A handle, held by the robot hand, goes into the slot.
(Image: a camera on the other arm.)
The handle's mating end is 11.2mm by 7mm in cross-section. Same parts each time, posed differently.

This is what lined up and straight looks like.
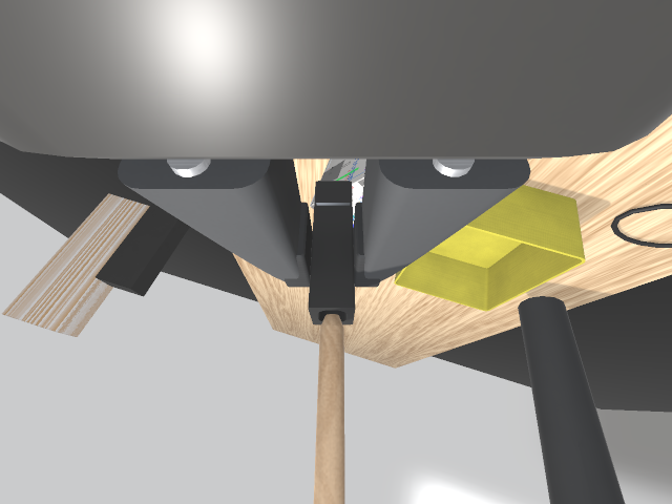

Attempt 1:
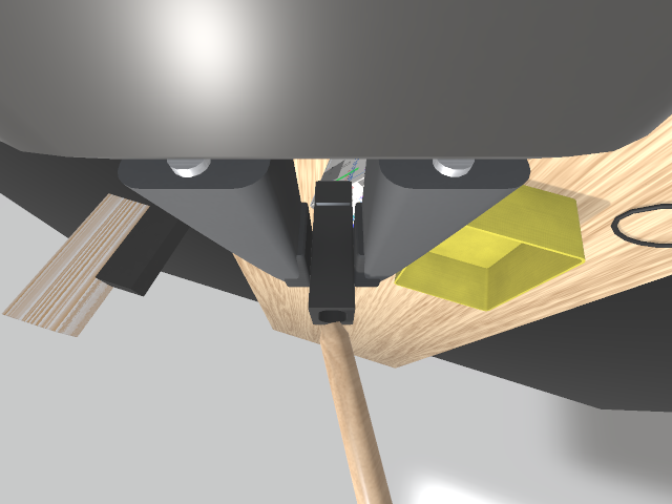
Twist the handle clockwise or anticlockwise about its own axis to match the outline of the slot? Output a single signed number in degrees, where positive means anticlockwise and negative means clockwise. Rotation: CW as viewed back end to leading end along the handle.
-26.7
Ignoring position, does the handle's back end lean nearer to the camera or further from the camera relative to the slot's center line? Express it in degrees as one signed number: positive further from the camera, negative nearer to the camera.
+13.7
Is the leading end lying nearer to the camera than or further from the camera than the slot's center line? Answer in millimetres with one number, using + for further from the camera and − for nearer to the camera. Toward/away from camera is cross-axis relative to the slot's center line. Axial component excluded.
+1
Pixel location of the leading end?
(331, 323)
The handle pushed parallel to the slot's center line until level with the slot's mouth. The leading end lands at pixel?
(331, 317)

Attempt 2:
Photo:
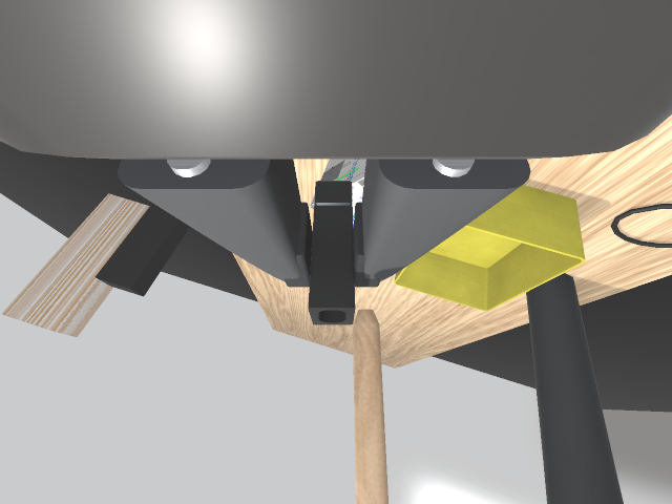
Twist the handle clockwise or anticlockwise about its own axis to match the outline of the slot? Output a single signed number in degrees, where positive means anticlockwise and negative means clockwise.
0.0
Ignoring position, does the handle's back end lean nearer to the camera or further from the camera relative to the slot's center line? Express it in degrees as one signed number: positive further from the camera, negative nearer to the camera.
+7.8
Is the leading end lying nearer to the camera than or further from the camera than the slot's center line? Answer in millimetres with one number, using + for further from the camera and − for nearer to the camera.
-7
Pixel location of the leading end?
(365, 311)
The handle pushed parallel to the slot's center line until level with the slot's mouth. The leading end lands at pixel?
(365, 309)

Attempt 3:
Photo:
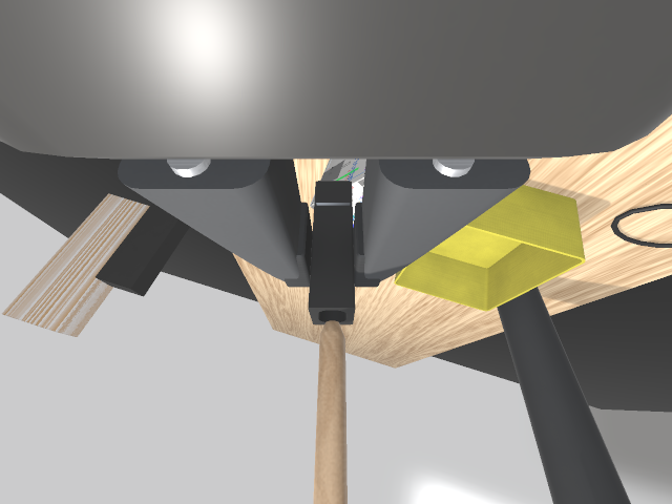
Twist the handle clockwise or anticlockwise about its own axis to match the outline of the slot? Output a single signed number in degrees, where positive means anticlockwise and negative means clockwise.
-8.9
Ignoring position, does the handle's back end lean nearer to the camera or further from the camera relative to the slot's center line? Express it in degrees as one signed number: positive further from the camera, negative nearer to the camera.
-4.6
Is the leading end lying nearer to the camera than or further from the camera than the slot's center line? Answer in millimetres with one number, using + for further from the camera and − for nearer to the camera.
+3
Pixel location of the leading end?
(333, 324)
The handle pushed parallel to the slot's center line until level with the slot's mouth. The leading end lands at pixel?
(333, 319)
